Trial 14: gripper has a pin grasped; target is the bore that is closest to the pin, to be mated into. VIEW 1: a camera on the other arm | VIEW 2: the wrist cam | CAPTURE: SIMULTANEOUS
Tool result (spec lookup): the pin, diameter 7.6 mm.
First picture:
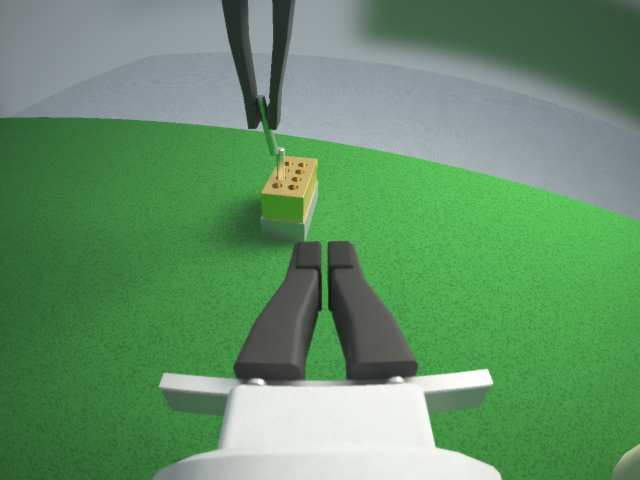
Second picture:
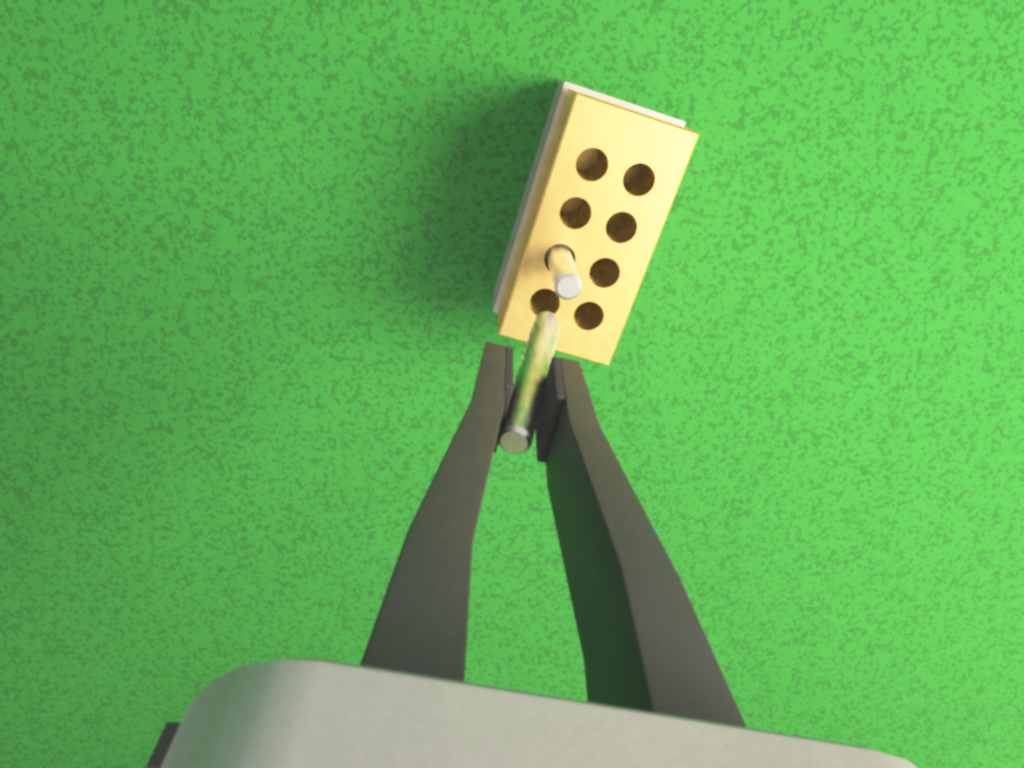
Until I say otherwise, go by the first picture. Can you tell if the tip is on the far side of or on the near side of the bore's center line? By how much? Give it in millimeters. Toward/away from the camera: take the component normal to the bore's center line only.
far side, 3.9 mm
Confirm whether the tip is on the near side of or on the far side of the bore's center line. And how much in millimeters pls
far side, 3.9 mm
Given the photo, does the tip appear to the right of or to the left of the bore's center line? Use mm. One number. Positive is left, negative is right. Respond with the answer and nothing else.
1.1
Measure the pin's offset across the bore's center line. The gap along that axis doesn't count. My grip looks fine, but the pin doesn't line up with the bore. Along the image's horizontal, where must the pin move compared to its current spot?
To the right of it.
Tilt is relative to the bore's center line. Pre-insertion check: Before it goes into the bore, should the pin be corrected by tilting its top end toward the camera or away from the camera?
Its top end should be tilted 8° away from the camera.
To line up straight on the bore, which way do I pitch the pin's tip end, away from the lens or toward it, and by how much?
Toward the lens, 8°
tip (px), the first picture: (274, 154)
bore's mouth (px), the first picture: (276, 185)
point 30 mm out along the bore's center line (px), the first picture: (275, 155)
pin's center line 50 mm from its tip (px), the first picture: (261, 103)
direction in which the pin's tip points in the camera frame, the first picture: [0.13, 0.65, 0.75]
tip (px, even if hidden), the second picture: (547, 322)
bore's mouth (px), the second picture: (544, 303)
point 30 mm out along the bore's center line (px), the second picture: (551, 336)
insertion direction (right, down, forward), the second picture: [-0.02, -0.41, 0.91]
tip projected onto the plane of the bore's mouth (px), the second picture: (541, 291)
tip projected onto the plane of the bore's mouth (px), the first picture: (275, 183)
